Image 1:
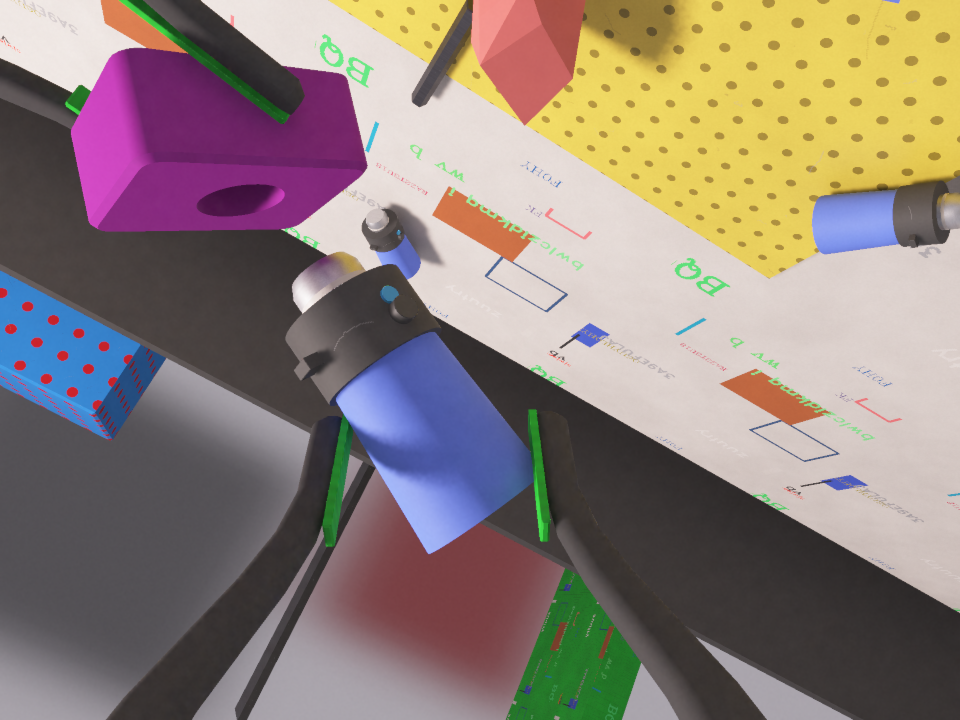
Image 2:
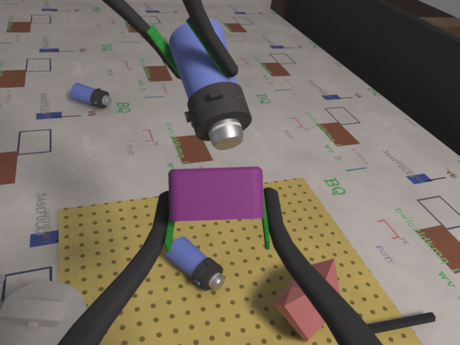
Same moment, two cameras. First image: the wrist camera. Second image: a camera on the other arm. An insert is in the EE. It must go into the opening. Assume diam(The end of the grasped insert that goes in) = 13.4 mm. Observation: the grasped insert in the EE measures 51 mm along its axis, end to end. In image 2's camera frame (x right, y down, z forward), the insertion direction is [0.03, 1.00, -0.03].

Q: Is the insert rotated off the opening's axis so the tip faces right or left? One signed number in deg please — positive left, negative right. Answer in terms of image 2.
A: -14
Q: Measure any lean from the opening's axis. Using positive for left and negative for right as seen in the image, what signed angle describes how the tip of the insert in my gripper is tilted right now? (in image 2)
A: -14°
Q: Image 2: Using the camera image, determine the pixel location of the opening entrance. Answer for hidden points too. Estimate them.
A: (217, 170)
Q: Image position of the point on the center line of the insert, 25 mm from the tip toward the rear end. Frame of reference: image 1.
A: (400, 386)
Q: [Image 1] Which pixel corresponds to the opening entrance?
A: (241, 201)
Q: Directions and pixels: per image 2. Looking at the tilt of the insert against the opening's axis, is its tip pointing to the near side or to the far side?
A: near side
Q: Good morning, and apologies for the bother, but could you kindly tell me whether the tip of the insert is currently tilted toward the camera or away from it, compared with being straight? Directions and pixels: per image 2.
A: Toward
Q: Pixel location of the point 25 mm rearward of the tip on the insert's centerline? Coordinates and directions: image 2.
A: (212, 90)
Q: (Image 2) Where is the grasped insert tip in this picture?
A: (229, 143)
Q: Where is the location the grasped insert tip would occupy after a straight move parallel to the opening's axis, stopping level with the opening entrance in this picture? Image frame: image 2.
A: (230, 171)
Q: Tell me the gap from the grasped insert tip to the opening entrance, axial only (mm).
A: 11.2
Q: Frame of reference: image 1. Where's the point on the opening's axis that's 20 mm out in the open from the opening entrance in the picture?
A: (267, 319)
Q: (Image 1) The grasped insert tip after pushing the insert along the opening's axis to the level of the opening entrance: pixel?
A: (306, 210)
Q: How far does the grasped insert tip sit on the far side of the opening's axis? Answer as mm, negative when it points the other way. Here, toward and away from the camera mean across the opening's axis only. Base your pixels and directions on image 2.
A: 14.0
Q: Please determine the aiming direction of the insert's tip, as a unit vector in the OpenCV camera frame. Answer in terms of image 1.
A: [-0.58, -0.81, 0.09]
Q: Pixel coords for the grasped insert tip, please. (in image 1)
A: (319, 271)
